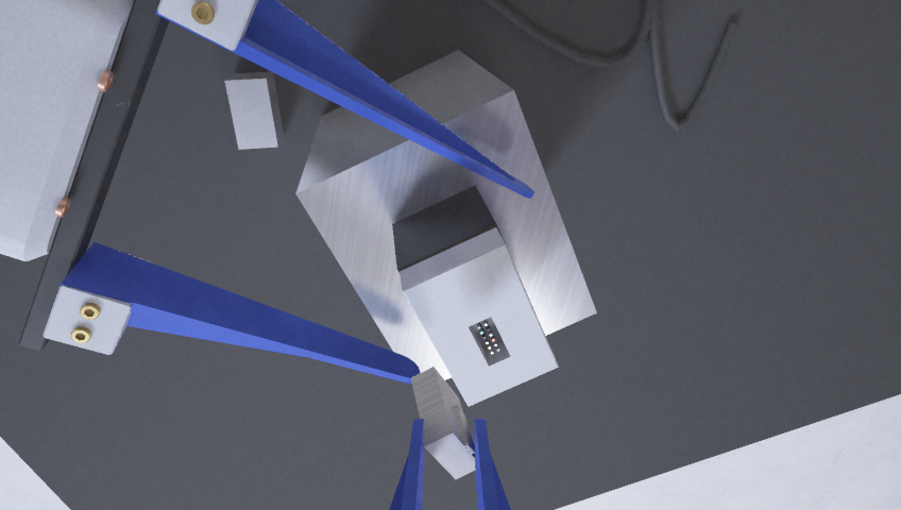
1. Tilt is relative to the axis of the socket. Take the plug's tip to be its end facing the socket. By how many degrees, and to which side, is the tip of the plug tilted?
3° to the left

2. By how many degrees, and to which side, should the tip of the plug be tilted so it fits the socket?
3° to the right

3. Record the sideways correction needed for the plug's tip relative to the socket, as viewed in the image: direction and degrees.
Right, 3°

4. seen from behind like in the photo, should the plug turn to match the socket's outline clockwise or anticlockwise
clockwise

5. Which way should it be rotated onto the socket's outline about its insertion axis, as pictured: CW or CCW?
CW

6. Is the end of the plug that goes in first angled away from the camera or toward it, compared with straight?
toward

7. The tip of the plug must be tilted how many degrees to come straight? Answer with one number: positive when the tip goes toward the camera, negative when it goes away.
-10°

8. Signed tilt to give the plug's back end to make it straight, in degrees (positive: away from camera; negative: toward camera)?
-10°

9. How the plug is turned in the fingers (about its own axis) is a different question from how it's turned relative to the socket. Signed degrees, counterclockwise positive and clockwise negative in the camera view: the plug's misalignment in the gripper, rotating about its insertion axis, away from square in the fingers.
25°

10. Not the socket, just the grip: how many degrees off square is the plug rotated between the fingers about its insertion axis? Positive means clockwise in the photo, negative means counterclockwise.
-25°

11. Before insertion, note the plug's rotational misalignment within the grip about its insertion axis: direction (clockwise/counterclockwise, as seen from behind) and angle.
Counterclockwise, 25°

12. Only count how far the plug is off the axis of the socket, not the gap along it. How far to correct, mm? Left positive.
-17.3 mm
